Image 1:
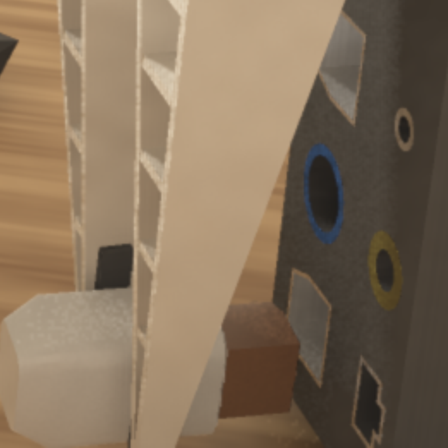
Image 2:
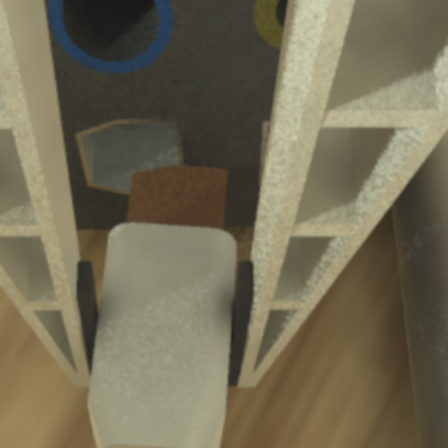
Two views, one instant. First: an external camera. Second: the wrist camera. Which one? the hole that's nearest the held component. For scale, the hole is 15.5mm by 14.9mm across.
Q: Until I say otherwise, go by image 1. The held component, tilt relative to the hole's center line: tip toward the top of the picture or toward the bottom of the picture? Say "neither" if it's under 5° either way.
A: neither
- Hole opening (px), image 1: [307, 321]

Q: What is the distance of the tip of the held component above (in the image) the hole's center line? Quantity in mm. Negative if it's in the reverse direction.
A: -4.5

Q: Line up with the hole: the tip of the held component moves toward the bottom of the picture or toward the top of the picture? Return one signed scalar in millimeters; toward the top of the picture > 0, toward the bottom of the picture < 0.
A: 4.5

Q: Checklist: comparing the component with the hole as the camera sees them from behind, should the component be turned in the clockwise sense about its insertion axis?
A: No

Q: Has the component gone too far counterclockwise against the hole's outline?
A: No
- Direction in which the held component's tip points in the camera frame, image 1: [0.96, -0.03, 0.27]
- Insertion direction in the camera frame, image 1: [0.95, -0.05, 0.31]
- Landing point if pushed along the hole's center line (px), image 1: [325, 346]
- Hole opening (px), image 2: [132, 159]
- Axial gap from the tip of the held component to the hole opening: 8.0 mm

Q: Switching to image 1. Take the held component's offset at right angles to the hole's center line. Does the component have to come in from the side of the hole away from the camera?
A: No

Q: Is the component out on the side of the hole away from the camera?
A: No
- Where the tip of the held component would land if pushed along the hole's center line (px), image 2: [180, 157]
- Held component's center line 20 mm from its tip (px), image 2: [168, 303]
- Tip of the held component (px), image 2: [178, 197]
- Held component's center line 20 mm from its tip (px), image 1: [168, 361]
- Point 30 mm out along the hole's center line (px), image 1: [143, 339]
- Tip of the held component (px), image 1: [281, 351]
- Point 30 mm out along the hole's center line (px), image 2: [121, 315]

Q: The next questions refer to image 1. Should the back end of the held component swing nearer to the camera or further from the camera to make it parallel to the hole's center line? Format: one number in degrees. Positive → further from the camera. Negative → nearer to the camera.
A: -2

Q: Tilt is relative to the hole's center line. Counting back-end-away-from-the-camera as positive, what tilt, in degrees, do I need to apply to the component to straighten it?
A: -2 degrees

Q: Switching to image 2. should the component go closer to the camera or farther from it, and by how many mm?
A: farther from the camera, 1.1 mm

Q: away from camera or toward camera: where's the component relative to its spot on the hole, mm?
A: toward camera, 1.1 mm
